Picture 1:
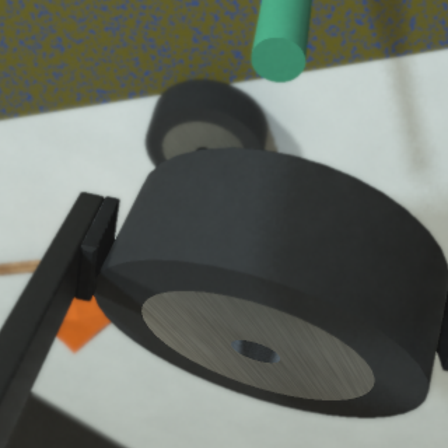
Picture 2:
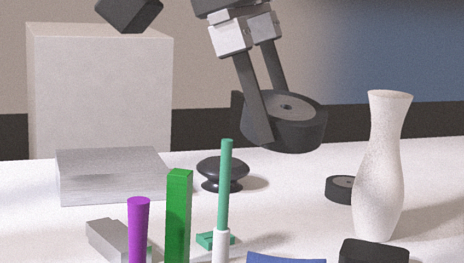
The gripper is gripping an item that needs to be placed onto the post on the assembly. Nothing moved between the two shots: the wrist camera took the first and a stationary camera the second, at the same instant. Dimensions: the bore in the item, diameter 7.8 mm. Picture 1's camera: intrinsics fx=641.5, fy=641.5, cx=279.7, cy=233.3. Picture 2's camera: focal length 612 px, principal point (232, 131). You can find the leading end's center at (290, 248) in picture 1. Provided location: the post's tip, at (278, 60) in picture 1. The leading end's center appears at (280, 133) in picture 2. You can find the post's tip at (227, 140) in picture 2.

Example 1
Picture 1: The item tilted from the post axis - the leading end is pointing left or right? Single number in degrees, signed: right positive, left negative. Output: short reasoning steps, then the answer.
Leading end at (290, 248)
10 mm back along its center line: (272, 301)
If it were straight, that would be at (284, 300)
The difference has a component of 12.1 px left
At about 6.44 px/mm, that's 12.1 / 6.44 = 1.9 mm
Its tail end leans asin(1.9 / 10) = 11° that way, so its leading end points right
=> 11
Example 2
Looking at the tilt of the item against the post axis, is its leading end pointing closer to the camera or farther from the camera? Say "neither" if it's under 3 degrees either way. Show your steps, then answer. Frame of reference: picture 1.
If it were straight, the item would be seen about 54° from end-on
It's seen about 62° from end-on
Its tail end leans 62 - 54 = 8° farther from the camera, so its leading end points closer to the camera
=> closer
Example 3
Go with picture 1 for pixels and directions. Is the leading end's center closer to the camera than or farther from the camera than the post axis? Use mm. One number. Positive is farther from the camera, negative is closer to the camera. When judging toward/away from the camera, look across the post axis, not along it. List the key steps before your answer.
Picture 1: leading end at (290, 248), post at (278, 60)
Picture 2: leading end at (280, 133), post at (227, 140)
Let g be the gap along the axis, d the offset away from picture 1's camera, and s the offset to the right in picture 1
s ≈ 5.0 mm
In picture 1 it looks 29.0 mm out along the axis: 0.61 g + 0.79 d - 0.04 s = 29.0
In picture 2 it looks 5.7 mm out along the axis: 0.96 g - 0.04 d + 0.27 s = 5.7
Solving: g = 5.9 mm, d = 32.4 mm
=> 32.4
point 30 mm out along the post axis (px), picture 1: (250, 247)
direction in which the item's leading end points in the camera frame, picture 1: [0.29, -0.82, 0.49]
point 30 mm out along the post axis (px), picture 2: (230, 92)
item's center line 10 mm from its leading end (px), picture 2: (283, 119)
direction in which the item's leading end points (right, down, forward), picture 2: [-0.16, 0.88, 0.45]
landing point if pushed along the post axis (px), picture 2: (279, 143)
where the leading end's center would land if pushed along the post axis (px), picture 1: (293, 220)
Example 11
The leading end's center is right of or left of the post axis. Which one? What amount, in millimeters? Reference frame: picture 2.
32.7 mm right
